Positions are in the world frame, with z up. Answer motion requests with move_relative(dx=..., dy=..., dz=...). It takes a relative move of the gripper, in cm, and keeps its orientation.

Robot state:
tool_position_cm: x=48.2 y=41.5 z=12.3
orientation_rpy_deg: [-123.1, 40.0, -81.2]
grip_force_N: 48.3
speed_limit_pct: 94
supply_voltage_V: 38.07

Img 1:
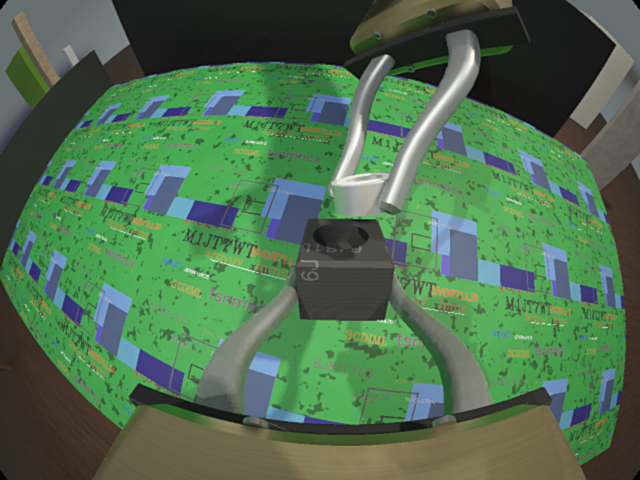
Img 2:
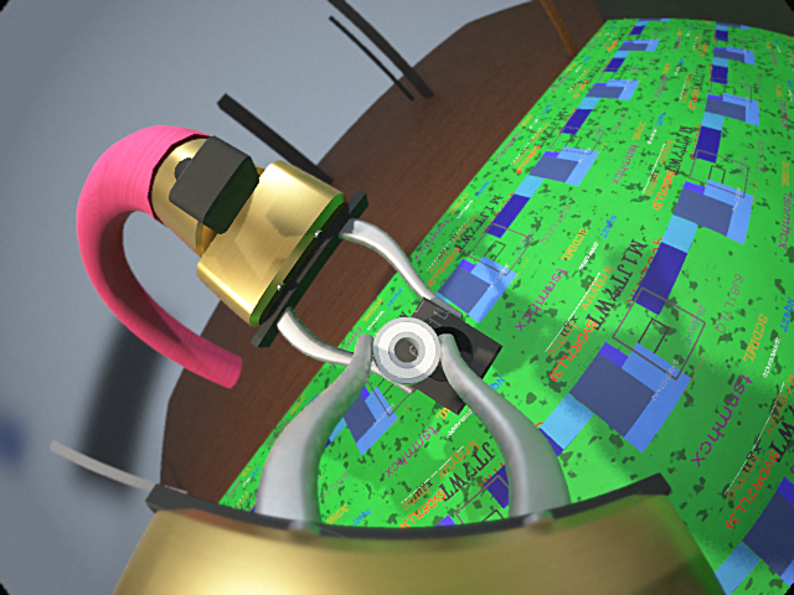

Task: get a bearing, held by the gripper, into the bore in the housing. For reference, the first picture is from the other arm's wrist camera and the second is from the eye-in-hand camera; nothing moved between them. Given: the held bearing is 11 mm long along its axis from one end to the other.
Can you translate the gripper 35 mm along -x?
move_relative(dx=-3.5, dy=0.0, dz=0.0)
